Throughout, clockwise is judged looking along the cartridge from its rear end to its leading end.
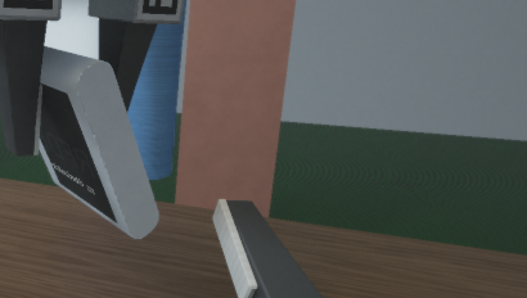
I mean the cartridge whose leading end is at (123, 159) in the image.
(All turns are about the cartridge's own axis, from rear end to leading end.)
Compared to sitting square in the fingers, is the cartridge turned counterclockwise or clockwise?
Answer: Clockwise

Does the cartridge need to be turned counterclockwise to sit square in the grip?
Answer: Yes
